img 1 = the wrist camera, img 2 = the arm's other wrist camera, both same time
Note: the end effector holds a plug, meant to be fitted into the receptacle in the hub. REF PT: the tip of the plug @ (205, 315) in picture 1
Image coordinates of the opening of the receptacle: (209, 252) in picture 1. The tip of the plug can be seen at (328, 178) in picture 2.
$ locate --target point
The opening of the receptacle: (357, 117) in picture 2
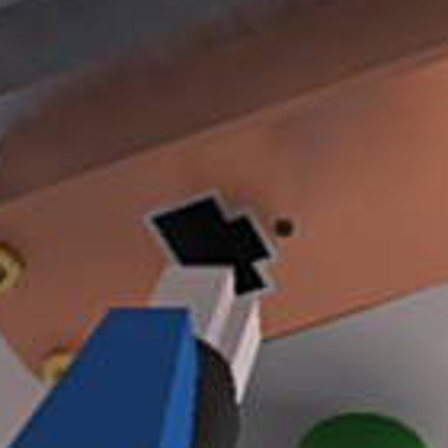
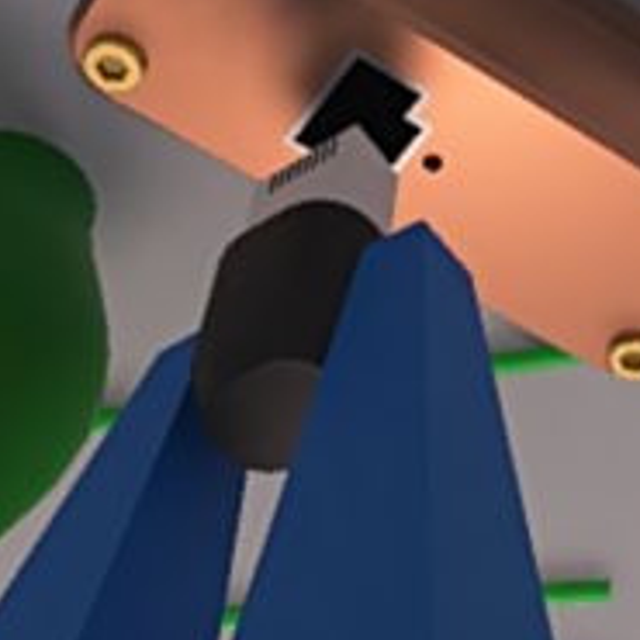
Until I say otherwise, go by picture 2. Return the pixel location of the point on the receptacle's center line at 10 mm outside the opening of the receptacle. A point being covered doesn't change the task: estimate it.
(341, 179)
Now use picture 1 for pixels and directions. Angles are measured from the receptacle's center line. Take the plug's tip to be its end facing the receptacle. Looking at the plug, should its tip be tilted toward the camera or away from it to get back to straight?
toward
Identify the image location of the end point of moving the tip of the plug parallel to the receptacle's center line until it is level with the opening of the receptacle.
(215, 270)
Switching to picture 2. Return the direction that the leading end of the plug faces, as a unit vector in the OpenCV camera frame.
[-0.06, -0.55, 0.83]
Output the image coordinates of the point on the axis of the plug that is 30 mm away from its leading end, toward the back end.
(288, 372)
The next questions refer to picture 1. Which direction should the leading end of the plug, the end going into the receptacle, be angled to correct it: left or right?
left
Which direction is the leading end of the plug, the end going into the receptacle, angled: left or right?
right
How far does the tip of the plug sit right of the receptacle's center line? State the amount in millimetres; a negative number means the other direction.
1
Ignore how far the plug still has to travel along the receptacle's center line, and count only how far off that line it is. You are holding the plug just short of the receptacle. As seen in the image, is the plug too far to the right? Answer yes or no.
Yes
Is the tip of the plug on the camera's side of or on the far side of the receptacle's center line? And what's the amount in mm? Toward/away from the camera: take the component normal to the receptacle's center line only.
far side, 2 mm
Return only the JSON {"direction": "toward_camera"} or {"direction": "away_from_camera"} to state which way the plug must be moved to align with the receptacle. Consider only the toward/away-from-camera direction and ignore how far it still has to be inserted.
{"direction": "toward_camera"}
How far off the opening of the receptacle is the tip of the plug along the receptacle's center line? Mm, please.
8 mm
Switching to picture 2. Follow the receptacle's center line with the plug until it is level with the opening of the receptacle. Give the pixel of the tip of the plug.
(340, 130)
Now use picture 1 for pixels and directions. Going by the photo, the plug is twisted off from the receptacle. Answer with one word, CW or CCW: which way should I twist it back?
CCW
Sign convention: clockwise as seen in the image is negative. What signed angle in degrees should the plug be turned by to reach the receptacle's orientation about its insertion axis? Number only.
22
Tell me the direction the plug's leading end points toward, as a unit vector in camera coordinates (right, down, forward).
[0.05, -0.55, 0.84]
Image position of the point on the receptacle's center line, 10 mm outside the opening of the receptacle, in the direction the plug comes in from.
(195, 309)
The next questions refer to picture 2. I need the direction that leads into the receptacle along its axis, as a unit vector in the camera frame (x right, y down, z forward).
[0.00, -0.62, 0.78]
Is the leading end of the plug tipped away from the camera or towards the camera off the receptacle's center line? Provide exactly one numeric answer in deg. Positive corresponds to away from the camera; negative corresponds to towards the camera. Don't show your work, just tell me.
6
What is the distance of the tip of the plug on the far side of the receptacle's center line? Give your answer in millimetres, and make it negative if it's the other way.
2
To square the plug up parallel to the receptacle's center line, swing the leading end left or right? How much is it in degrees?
right, 1°
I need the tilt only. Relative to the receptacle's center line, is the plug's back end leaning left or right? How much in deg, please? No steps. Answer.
right, 1°
